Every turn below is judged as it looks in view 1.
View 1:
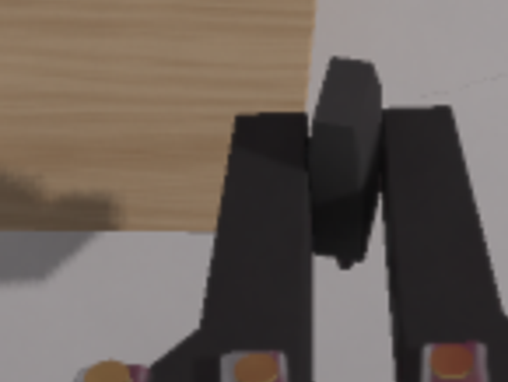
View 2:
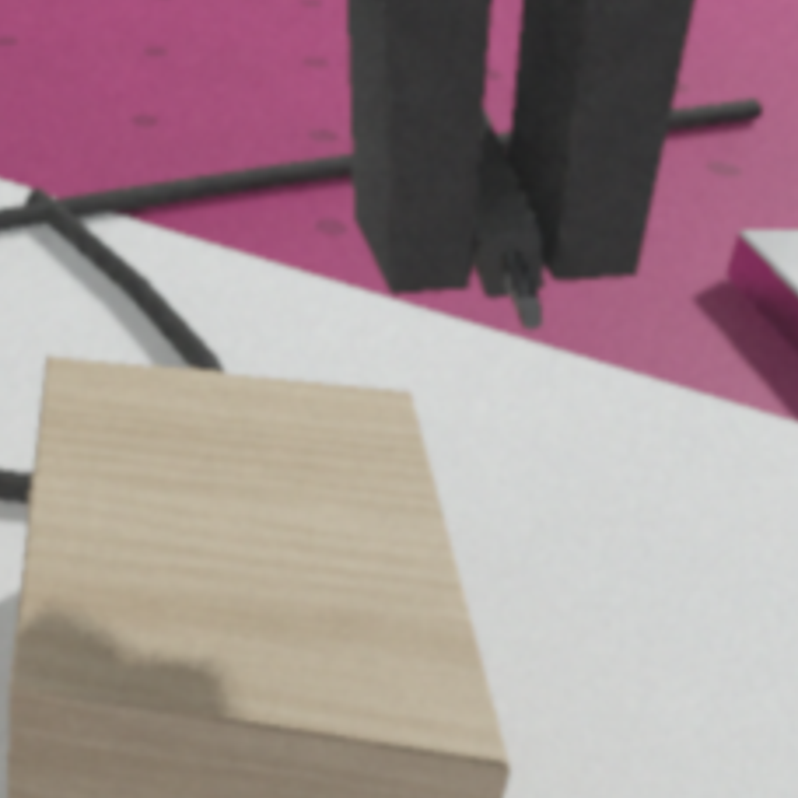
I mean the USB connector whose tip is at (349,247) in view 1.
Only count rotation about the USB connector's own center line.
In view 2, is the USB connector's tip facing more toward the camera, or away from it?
toward
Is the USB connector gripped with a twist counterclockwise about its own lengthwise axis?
no
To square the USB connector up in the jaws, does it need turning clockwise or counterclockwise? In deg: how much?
14 degrees counterclockwise
